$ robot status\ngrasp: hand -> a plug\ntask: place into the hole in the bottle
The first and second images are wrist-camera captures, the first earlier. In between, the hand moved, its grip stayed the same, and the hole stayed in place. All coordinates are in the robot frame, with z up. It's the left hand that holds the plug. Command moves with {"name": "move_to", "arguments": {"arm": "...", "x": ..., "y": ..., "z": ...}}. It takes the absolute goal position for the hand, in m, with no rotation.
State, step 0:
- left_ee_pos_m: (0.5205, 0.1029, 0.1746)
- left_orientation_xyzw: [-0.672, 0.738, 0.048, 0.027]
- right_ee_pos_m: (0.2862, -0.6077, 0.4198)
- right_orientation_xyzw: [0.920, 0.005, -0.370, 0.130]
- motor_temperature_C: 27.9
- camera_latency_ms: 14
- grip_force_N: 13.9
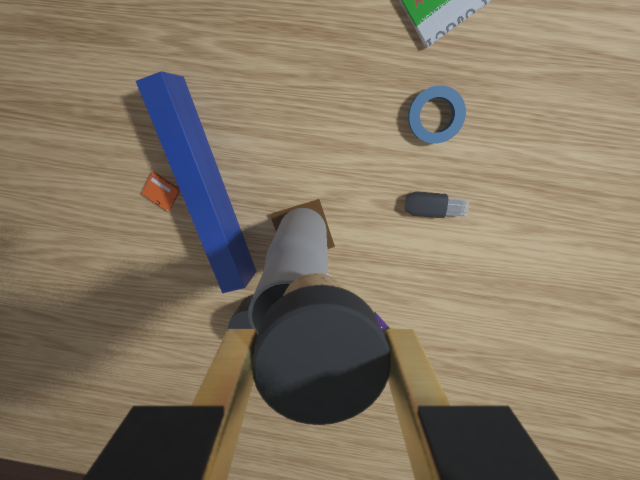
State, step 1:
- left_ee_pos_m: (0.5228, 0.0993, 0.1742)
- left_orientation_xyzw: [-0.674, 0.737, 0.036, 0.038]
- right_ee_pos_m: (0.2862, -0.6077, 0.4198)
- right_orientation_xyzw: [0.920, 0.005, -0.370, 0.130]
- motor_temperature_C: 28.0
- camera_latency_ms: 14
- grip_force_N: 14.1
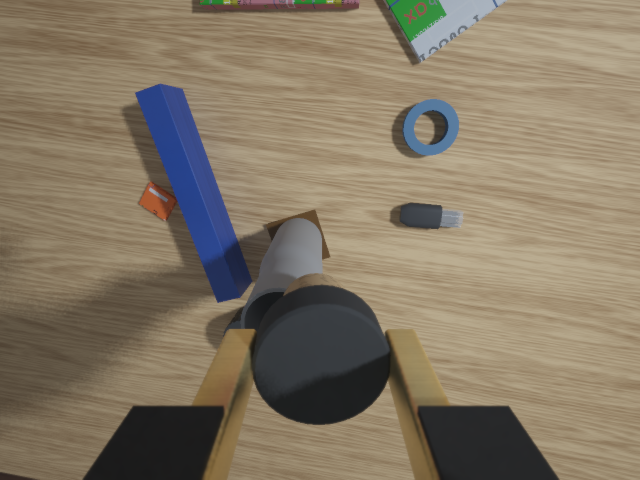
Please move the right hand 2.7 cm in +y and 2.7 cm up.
{"name": "move_to", "arguments": {"arm": "right", "x": 0.2862, "y": -0.5807, "z": 0.4468}}

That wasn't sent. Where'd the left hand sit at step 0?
(0.5205, 0.1029, 0.1746)

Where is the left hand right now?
(0.5228, 0.0993, 0.1742)
